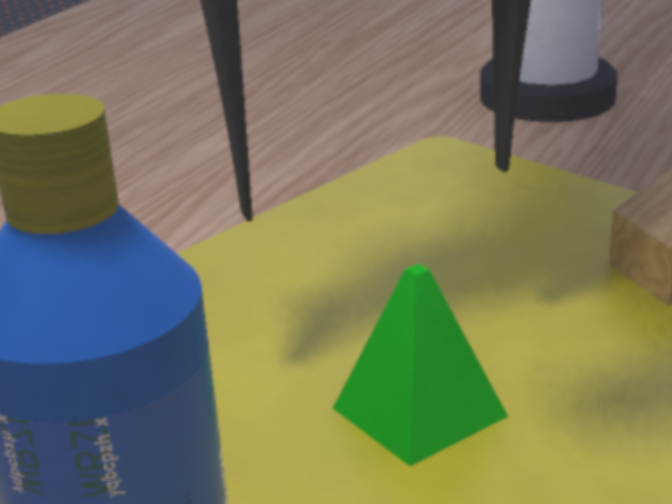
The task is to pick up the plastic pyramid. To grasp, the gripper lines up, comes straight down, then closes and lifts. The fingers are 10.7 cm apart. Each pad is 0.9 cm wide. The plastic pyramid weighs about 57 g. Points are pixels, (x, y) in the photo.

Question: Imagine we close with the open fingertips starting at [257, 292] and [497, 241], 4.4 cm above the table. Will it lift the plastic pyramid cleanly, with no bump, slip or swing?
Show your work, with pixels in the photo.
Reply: Way in: clear.
Between the pads: nothing. They close 2.8 cm to the side of it.
Answer: No
